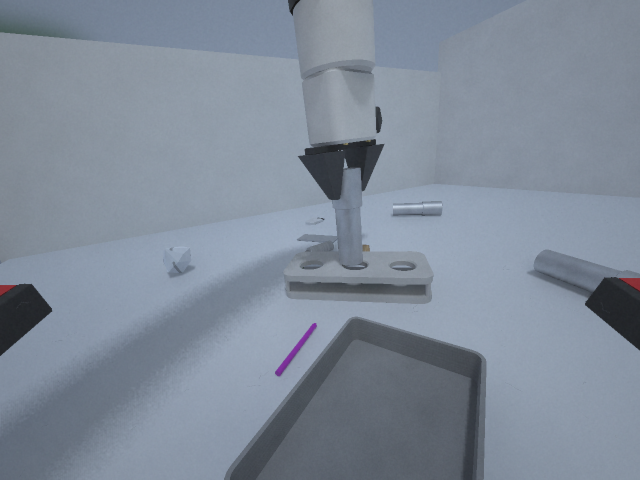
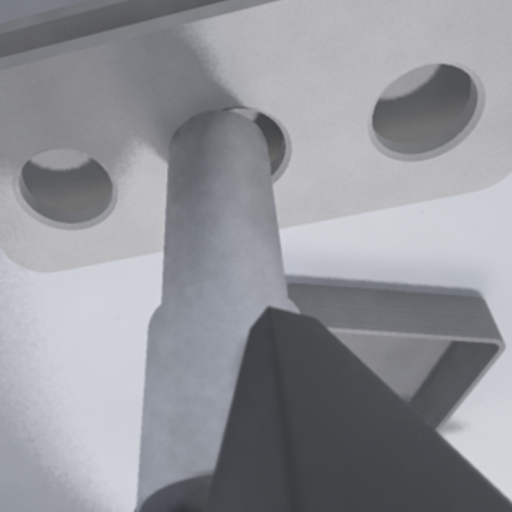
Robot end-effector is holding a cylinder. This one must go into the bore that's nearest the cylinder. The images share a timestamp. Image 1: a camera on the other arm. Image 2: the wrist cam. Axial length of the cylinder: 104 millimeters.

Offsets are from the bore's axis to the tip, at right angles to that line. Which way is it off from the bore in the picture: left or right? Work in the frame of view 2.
Left

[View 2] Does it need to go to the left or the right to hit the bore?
right

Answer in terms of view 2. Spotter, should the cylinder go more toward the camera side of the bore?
No

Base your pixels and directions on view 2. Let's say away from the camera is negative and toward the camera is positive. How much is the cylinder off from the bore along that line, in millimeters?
+3 mm

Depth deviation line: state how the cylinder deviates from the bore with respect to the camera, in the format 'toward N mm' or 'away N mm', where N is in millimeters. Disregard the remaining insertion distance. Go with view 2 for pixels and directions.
toward 3 mm
